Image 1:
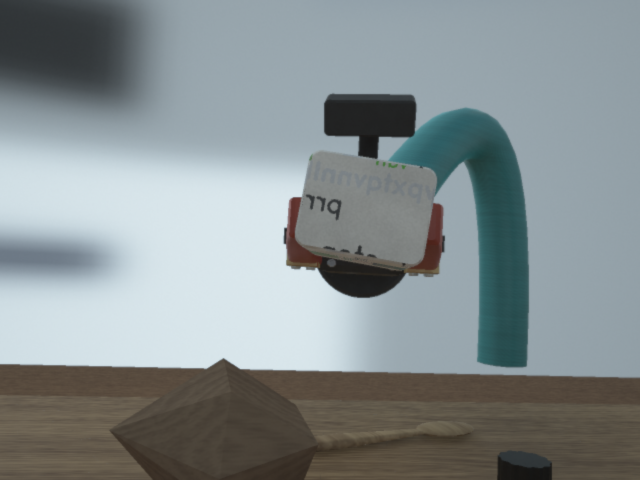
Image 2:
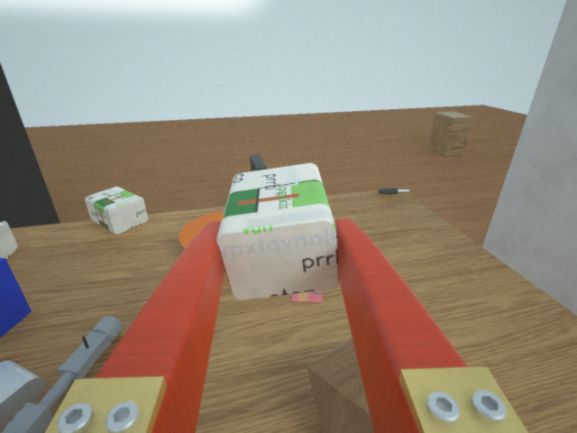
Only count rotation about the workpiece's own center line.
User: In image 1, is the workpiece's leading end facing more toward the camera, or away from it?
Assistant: toward
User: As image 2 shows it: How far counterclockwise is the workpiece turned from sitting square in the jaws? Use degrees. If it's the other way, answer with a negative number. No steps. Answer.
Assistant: 7
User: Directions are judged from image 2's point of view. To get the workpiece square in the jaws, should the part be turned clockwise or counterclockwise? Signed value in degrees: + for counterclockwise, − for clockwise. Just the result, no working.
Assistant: -7
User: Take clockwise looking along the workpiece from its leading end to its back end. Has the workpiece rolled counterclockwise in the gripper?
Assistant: no
